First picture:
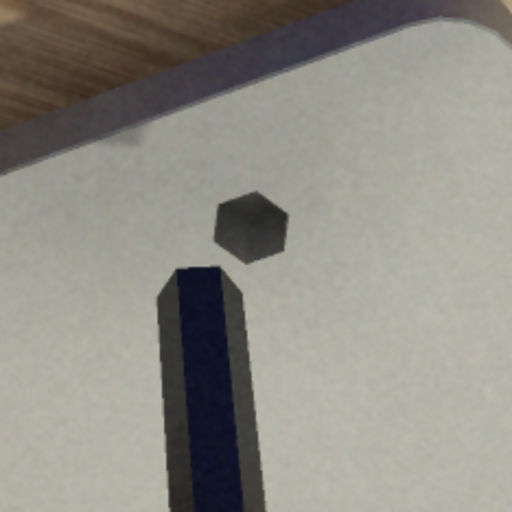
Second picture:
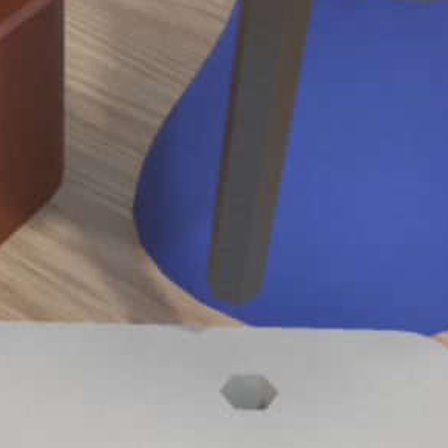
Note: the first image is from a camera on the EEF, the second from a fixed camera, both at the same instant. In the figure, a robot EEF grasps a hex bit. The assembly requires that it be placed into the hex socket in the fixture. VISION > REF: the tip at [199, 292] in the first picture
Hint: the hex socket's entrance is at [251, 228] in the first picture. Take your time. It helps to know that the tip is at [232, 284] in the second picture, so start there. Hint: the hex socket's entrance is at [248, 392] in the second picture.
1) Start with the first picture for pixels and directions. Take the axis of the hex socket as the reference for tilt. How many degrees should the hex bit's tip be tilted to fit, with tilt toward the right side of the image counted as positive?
8°

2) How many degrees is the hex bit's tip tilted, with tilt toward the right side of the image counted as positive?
-8°

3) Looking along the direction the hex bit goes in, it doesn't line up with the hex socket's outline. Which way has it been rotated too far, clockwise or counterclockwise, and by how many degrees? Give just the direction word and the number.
clockwise 22

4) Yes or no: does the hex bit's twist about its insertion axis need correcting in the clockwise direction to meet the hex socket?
No

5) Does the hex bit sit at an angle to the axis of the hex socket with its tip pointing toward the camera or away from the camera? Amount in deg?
Toward, 13°

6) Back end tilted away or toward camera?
away

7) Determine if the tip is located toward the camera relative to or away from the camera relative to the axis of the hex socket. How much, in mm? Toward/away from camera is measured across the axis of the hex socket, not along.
Toward, 0.8 mm

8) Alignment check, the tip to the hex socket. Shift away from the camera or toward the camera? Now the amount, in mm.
Away, 0.8 mm

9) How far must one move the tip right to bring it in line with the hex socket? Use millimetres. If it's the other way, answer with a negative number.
4.0
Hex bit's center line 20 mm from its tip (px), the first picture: [212, 452]
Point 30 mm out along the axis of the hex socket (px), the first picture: [235, 383]
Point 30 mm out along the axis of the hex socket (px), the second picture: [266, 208]
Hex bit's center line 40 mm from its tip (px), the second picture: [266, 63]
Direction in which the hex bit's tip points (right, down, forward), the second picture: [-0.09, 0.64, 0.76]
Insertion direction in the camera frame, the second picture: [-0.07, 0.82, 0.57]
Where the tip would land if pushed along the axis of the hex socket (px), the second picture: [225, 378]
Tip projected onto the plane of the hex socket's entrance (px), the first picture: [210, 215]

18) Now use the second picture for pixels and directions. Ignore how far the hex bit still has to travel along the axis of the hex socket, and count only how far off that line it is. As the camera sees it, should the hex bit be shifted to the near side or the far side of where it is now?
the near side

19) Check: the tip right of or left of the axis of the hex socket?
Left
